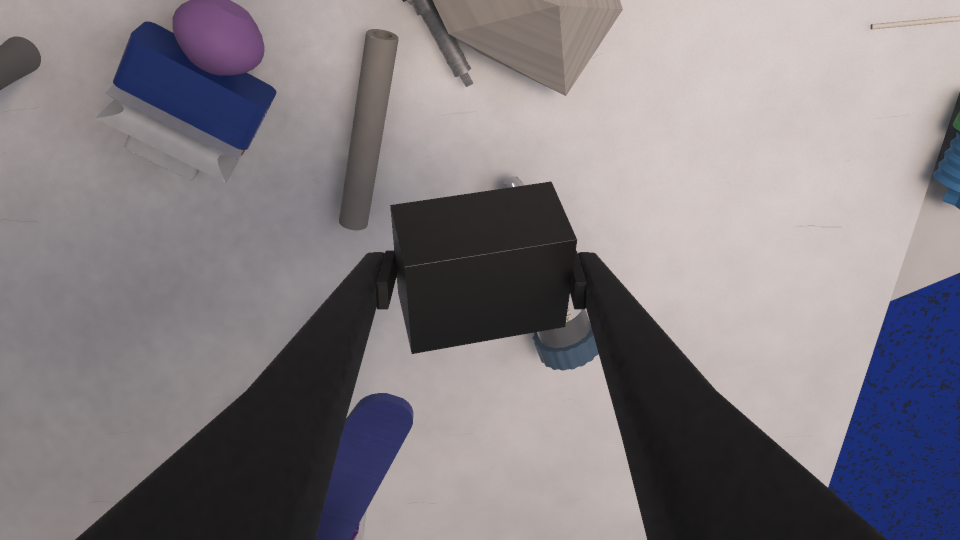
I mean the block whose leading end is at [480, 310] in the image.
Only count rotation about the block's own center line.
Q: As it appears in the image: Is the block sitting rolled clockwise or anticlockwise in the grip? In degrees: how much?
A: 13° anticlockwise
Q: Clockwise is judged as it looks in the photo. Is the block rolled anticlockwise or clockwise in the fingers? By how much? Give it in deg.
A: 13° anticlockwise
